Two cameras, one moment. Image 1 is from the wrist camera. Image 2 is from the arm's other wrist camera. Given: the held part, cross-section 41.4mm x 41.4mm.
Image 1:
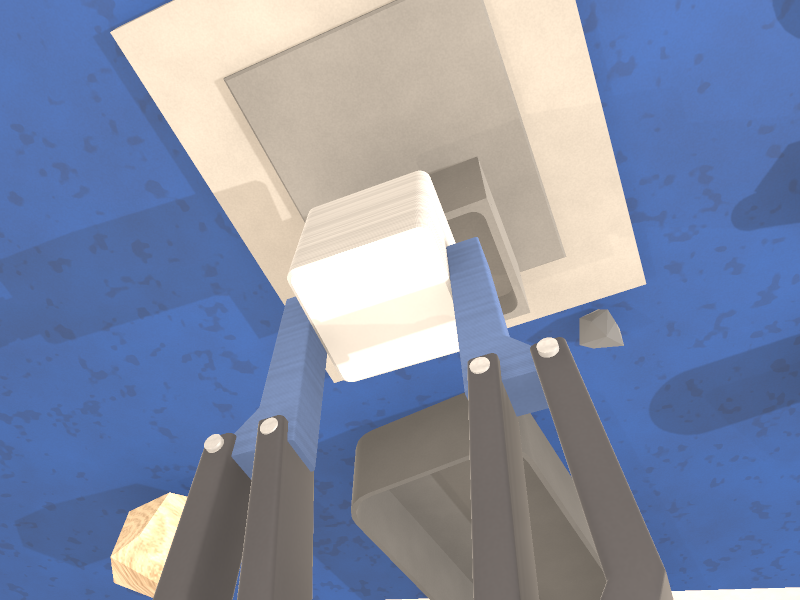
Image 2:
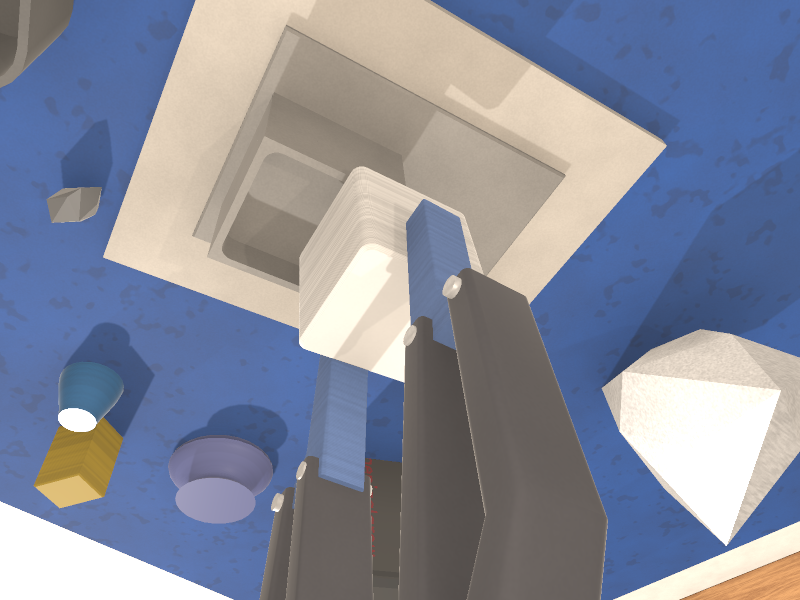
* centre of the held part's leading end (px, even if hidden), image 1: (388, 243)
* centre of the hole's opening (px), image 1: (441, 281)
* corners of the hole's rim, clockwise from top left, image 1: (358, 252), (481, 207), (520, 309), (407, 345)
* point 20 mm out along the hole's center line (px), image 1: (444, 316)
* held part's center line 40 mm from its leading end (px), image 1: (382, 309)
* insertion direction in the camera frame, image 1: [0.01, -0.58, 0.82]
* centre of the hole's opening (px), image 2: (305, 230)
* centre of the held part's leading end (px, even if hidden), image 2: (381, 237)
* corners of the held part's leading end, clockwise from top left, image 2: (358, 165), (463, 215), (401, 298), (300, 258)
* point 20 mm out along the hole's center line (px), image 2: (302, 267)
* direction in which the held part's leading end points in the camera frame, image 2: [-0.11, -0.65, 0.75]
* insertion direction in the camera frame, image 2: [-0.06, -0.63, 0.77]
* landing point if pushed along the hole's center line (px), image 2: (381, 233)
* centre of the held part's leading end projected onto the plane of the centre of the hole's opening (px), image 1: (389, 239)
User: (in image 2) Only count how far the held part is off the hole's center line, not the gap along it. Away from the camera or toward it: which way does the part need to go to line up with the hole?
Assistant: toward
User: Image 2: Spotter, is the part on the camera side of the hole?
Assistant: No
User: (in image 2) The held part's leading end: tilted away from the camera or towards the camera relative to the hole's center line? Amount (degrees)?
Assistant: towards, 1°
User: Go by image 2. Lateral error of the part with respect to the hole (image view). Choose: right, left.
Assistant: Right
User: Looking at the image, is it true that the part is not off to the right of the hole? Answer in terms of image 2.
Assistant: No
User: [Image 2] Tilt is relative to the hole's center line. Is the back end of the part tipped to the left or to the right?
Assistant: right
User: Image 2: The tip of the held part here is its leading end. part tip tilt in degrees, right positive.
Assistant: -3
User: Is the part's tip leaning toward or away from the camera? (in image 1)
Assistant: It's leaning away from the camera.
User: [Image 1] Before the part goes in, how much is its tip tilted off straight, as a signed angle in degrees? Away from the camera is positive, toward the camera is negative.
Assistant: +3°
